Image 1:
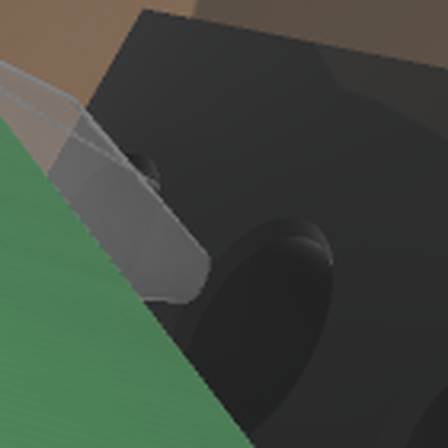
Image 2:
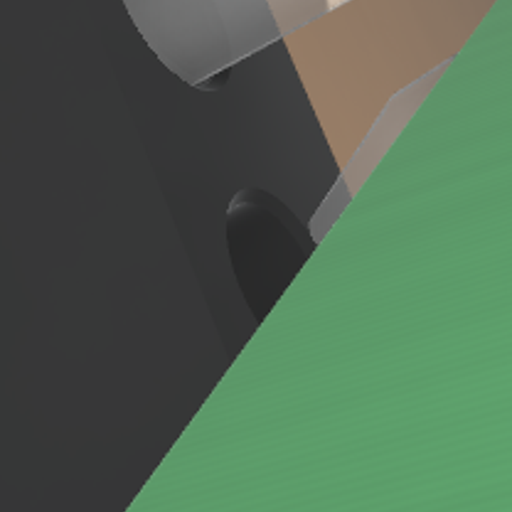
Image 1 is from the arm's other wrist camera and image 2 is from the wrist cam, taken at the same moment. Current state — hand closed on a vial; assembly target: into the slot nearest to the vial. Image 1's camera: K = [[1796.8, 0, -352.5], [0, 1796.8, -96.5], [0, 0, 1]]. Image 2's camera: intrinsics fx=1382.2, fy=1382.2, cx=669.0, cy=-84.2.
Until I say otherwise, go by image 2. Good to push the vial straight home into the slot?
Not yet. Swing the vial's tail end 5° toward the bottom of the picture and 4° away from the viewer, pivoting on its tip. Shift the vial 1 mm toward the bottom of the picture and 2 mm toward the viewer. Then guide it straight in.
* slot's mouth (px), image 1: (241, 332)
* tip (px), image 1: (194, 277)
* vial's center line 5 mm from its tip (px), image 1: (123, 242)
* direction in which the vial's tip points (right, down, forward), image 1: [0.89, 0.45, 0.05]
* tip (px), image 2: (322, 236)
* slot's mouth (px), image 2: (286, 276)
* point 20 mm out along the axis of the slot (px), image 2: (498, 164)
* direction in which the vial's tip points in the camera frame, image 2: [-0.83, 0.54, 0.14]
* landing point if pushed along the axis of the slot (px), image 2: (285, 255)
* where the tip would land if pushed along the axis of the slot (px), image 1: (240, 305)

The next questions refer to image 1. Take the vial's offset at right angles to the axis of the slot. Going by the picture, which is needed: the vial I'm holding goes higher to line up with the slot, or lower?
lower

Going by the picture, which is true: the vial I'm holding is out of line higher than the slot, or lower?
higher

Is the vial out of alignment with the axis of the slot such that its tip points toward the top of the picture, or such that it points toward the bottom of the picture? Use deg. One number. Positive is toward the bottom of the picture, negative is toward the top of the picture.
-4
